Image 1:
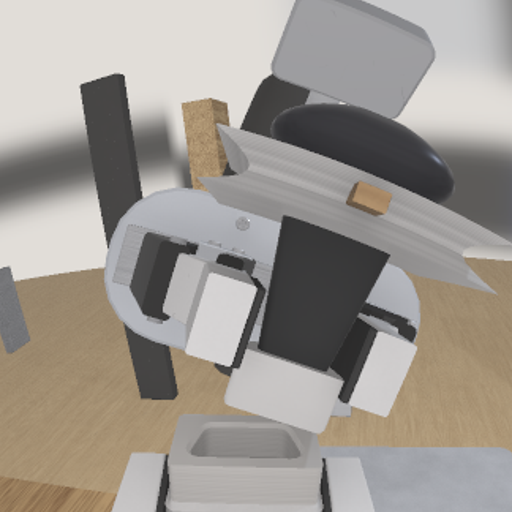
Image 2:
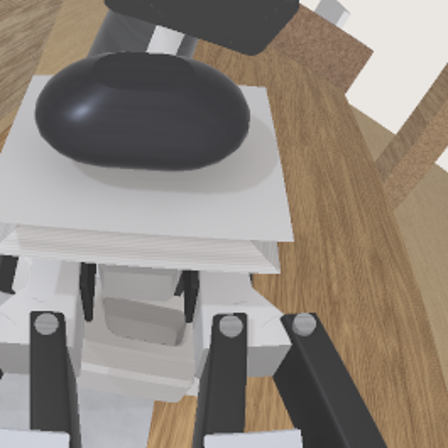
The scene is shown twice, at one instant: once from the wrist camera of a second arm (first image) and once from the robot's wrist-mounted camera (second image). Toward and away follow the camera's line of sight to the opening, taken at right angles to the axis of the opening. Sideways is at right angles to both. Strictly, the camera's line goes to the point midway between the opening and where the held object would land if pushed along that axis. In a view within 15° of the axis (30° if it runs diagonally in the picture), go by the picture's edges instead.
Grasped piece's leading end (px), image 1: x=272, y=411
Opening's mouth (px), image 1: x=245, y=439
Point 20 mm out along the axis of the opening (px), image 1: x=247, y=361
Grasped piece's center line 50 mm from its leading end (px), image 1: x=351, y=193
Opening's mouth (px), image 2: x=147, y=319
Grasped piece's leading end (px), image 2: x=138, y=283
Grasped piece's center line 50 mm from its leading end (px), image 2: x=141, y=143
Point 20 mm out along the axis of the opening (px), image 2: x=172, y=274
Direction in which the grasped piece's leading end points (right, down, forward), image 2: [0.00, 0.70, 0.71]
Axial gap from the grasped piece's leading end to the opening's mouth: 9.7 mm
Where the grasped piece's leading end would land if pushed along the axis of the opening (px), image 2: x=127, y=305
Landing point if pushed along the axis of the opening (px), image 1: x=270, y=448
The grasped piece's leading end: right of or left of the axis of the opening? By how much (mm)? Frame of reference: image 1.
Right, 6.0 mm
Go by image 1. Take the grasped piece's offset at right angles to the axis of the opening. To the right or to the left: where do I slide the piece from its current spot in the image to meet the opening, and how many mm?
To the left, 6.0 mm
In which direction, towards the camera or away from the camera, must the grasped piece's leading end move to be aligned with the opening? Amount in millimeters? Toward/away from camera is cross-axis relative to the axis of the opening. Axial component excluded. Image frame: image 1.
Away, 3.4 mm
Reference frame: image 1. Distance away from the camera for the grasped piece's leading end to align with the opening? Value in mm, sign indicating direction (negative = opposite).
3.4
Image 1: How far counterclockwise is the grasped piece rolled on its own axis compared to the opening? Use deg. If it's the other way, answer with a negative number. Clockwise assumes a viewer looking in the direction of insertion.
-2
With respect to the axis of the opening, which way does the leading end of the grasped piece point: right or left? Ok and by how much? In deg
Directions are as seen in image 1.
Left, 17°
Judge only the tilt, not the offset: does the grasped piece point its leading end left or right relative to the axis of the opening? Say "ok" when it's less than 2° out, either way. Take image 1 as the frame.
Left
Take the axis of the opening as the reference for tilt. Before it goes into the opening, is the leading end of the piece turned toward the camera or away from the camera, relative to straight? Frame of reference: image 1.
toward
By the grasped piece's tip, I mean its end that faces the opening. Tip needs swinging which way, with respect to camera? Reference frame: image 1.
Away from the camera.
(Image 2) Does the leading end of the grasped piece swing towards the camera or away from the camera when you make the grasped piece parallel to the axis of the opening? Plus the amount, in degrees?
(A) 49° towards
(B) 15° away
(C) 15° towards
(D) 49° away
C
